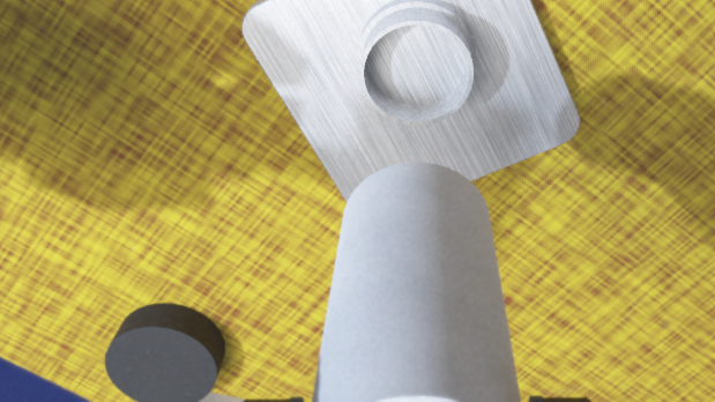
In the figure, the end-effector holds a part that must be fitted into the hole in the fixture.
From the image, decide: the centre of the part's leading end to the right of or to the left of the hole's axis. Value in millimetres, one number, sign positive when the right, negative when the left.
0.0

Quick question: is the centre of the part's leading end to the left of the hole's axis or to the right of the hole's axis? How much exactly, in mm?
0.0 mm

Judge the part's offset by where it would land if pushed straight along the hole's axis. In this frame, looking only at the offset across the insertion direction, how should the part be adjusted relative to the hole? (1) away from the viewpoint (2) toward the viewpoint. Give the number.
2

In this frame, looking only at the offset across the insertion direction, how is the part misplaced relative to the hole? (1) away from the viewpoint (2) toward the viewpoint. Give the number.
1

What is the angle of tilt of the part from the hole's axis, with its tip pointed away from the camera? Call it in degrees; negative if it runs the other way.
0

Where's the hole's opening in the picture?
(416, 74)

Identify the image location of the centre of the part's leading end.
(416, 225)

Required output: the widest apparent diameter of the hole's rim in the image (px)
105

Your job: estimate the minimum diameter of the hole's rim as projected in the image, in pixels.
96

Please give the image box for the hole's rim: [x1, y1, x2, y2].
[364, 25, 469, 121]

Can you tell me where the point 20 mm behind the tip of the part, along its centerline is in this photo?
(416, 281)

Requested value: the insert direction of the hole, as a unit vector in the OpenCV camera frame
[-0.01, -0.42, 0.91]

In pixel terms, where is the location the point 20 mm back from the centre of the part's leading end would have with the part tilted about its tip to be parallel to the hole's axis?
(416, 281)
